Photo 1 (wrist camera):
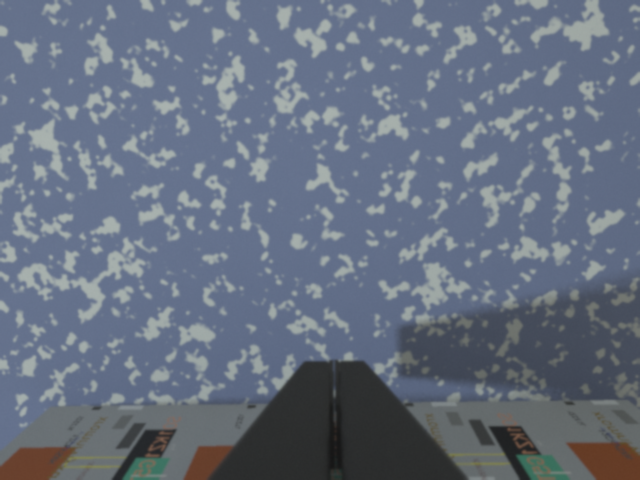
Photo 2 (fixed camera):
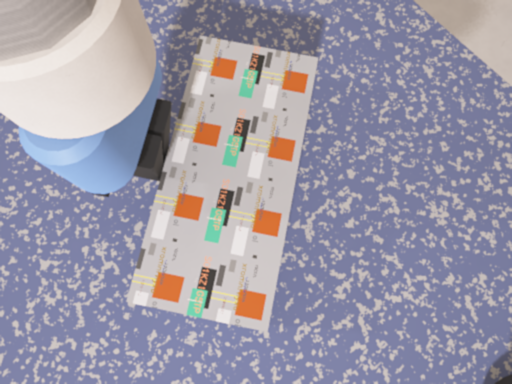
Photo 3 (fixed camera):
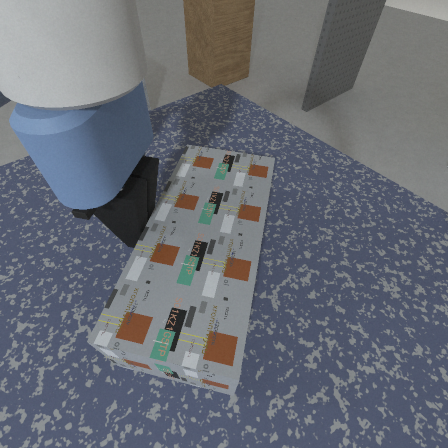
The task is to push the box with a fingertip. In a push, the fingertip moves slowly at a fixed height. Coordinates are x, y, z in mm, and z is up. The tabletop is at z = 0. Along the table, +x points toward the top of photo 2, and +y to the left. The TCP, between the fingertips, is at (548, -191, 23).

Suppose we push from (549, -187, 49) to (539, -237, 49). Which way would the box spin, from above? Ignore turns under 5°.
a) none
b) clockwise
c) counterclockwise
a
